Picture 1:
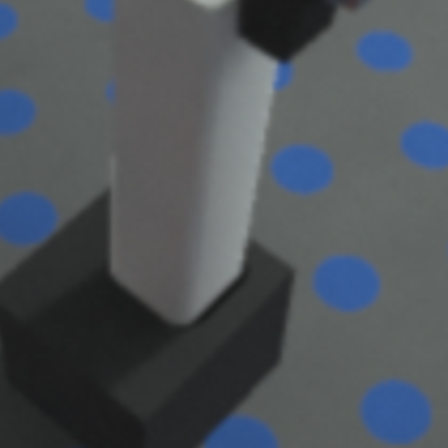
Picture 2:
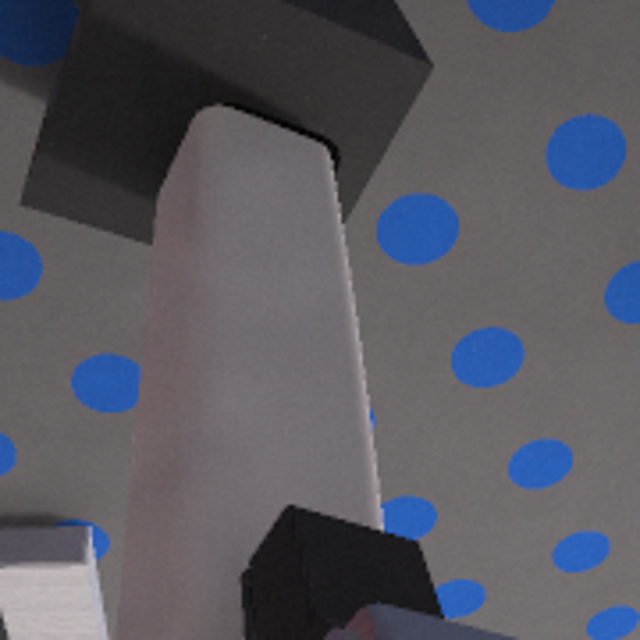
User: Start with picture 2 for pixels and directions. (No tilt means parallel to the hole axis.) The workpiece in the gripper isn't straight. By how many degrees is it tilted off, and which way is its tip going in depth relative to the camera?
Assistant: 3°, tip toward the camera
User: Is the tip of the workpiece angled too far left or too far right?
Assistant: Too far right
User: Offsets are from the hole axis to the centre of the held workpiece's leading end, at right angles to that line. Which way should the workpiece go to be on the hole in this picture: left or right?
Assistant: right
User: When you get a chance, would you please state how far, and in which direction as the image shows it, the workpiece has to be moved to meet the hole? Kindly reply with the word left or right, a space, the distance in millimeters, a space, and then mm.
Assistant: right 2.3 mm
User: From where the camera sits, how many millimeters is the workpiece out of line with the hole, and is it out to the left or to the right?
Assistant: 2.3 mm, to the left
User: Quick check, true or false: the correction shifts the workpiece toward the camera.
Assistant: False
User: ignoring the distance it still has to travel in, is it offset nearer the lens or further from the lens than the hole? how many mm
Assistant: nearer the lens, 2.2 mm
